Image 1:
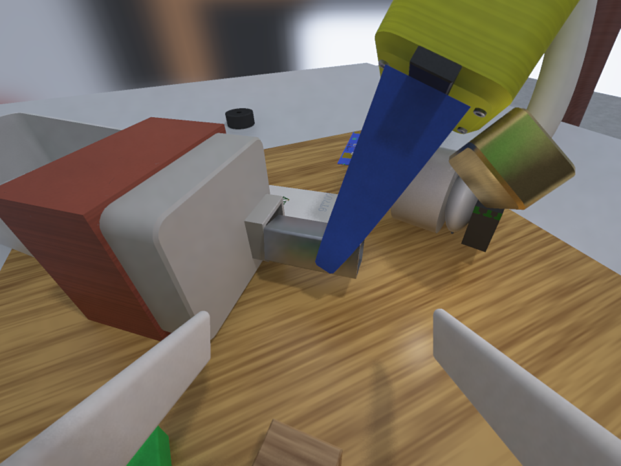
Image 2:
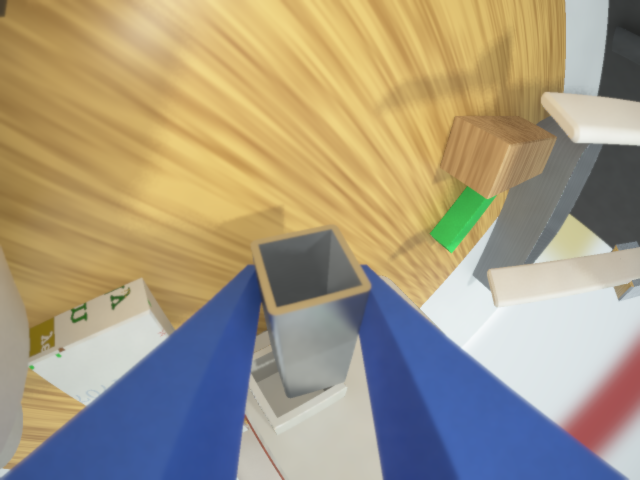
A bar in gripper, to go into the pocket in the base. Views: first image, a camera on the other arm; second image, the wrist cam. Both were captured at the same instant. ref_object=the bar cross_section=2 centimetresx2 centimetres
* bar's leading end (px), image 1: (272, 236)
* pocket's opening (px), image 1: (276, 228)
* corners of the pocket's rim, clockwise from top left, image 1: (281, 202), (285, 231), (270, 255), (265, 225)
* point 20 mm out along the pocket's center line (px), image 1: (309, 234)
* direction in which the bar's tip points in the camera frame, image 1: [-0.96, -0.16, 0.23]
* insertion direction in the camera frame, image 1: [-0.96, -0.16, 0.23]
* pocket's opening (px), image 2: (289, 375)
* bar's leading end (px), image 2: (307, 363)
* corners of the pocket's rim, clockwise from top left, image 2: (245, 364), (300, 336), (335, 384), (277, 418)
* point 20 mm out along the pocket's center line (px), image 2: (285, 349)
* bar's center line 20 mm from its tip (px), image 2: (307, 335)
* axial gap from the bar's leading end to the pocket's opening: 1 mm
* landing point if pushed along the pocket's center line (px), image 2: (307, 364)
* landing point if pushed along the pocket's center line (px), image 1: (271, 236)

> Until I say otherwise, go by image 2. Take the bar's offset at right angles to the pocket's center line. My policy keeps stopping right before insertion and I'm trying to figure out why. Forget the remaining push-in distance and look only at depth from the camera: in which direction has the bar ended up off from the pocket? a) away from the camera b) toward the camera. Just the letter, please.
a

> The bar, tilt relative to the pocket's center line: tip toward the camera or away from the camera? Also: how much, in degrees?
0 degrees

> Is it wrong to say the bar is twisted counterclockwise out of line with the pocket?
Yes

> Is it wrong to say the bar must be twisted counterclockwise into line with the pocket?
No

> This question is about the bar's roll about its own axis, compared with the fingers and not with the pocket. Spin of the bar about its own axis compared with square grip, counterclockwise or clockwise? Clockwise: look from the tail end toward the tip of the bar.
counterclockwise
